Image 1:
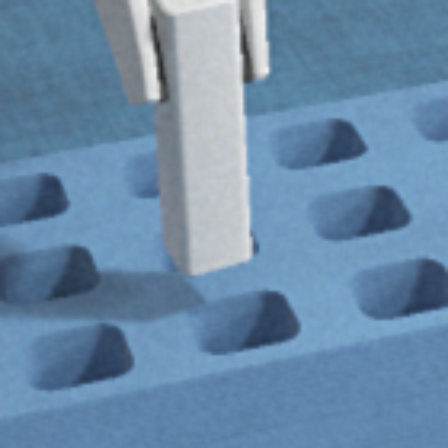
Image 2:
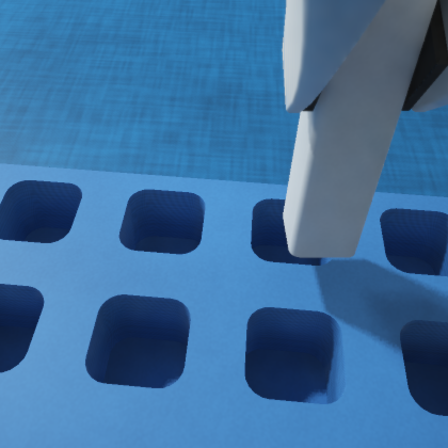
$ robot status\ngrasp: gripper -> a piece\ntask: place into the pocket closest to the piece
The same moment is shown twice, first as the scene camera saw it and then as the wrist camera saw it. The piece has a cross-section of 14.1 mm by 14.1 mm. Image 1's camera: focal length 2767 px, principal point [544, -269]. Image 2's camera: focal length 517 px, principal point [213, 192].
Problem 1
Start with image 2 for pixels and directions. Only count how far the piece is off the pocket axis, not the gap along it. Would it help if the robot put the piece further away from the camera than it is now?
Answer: Yes
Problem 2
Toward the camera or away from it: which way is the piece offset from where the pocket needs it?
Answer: Toward
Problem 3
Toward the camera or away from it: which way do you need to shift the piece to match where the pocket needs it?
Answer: Away
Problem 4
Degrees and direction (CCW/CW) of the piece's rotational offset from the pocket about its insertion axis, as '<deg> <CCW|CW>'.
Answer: 6 CCW
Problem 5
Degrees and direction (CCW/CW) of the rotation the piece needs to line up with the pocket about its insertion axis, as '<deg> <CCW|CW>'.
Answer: 6 CW
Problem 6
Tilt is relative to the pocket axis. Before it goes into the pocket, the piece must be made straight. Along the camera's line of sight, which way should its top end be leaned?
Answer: Toward the camera
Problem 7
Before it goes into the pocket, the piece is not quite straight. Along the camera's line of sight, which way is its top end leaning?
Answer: Away from the camera
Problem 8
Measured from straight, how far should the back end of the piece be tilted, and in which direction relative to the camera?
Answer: 5°, toward the camera
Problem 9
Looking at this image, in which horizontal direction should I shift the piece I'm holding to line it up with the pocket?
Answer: To the left.
